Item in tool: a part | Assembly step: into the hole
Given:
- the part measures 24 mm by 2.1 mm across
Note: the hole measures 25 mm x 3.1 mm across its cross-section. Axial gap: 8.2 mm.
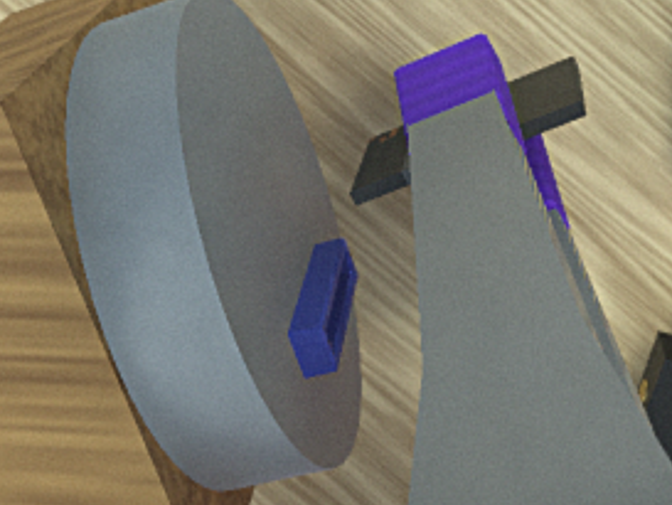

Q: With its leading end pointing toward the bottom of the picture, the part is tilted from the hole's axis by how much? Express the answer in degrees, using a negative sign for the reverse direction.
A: 6

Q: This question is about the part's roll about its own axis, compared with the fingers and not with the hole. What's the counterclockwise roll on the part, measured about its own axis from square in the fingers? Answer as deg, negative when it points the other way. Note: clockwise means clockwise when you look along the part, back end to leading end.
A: -28

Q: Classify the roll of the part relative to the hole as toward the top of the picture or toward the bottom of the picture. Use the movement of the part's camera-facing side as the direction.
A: up

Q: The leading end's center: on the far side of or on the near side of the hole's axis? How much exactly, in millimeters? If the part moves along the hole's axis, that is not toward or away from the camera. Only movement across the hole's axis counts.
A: near side, 1 mm

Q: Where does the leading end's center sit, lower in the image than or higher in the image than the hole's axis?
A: higher

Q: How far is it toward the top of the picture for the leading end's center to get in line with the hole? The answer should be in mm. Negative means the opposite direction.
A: -17

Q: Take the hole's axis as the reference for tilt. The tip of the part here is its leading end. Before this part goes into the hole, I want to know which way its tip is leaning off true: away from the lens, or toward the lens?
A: Away from the lens

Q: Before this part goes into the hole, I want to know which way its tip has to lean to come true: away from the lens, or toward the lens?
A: Toward the lens
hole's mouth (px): x=341, y=299
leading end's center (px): x=362, y=170
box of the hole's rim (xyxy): [327, 252, 354, 352]
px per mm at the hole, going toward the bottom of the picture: 7.2
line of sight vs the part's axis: 77 degrees
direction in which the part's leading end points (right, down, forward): [-0.87, 0.39, 0.32]
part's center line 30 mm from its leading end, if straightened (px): x=574, y=111
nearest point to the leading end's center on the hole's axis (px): x=397, y=285
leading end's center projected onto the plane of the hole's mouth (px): x=308, y=185
